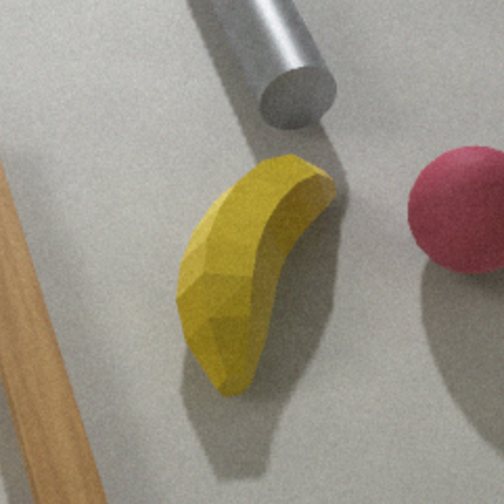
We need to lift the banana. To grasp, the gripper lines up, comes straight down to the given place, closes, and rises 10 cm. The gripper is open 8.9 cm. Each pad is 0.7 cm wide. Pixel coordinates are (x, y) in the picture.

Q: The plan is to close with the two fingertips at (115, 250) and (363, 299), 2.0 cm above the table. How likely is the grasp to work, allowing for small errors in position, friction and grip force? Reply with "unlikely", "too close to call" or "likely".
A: too close to call
